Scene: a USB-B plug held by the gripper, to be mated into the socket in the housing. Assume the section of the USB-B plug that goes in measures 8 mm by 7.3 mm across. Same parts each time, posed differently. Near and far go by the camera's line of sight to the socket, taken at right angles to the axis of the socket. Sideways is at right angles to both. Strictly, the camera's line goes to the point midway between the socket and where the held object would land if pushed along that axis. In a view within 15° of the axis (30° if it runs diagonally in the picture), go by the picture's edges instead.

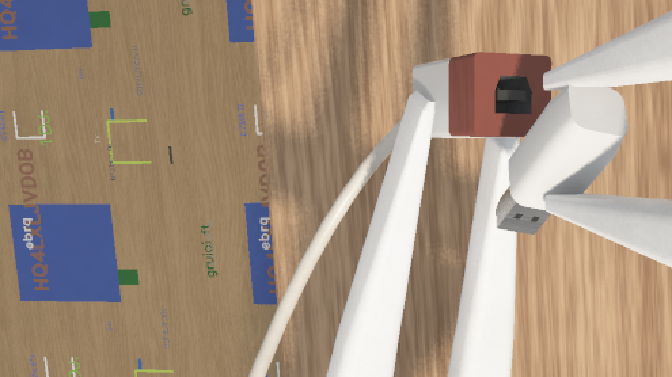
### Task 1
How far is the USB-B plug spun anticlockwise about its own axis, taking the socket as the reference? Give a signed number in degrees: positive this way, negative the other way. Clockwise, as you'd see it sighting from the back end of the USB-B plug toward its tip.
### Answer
-11.7
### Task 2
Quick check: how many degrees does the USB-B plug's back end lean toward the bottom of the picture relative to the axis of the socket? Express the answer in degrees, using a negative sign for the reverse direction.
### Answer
-33.3
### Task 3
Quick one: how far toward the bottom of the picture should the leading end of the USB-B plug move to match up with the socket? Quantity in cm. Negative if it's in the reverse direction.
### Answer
-2.43
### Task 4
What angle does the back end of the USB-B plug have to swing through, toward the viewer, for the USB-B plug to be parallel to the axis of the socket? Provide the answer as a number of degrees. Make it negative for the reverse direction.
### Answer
1.2
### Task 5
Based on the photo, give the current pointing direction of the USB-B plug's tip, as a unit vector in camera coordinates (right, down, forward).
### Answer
[-0.39, 0.54, 0.75]
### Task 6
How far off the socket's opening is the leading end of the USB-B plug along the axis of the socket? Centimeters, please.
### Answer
0.34 cm

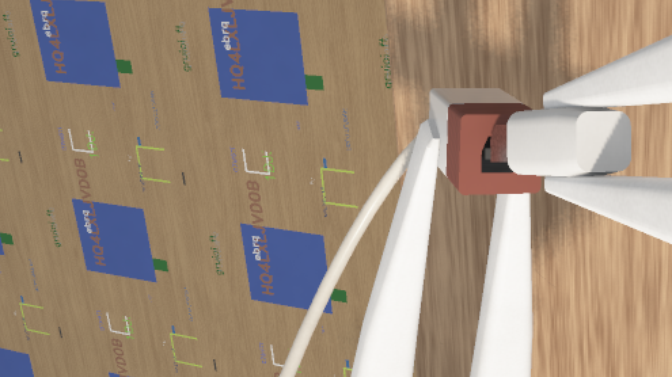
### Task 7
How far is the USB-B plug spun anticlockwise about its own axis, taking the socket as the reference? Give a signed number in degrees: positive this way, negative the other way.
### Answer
-0.9
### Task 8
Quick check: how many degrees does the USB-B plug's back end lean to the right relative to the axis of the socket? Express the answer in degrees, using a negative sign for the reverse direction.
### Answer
11.7
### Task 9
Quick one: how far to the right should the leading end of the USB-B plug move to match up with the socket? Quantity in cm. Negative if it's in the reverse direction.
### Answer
-0.10
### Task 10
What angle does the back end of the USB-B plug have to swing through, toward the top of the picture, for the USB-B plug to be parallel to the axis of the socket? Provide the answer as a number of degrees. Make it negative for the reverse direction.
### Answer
-11.4
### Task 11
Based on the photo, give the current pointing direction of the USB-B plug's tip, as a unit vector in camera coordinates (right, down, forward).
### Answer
[-0.44, -0.01, 0.90]
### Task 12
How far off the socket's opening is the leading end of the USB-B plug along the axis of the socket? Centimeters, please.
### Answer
0.14 cm

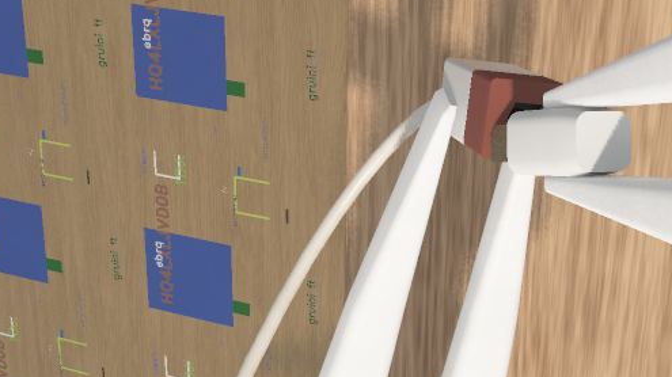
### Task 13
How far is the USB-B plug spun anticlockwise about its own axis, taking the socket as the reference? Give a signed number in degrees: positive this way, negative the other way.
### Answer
4.5
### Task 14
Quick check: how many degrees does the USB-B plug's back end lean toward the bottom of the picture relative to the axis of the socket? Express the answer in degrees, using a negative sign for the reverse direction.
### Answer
-13.5
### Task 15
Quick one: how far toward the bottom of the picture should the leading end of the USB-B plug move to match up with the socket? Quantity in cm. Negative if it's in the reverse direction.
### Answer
-0.55
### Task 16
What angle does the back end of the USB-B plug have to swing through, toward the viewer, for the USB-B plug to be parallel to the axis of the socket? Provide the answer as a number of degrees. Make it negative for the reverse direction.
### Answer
0.7
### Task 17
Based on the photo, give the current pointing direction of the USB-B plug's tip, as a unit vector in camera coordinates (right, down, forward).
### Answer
[-0.44, -0.01, 0.90]
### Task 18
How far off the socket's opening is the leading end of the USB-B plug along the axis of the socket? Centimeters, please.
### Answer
0.11 cm
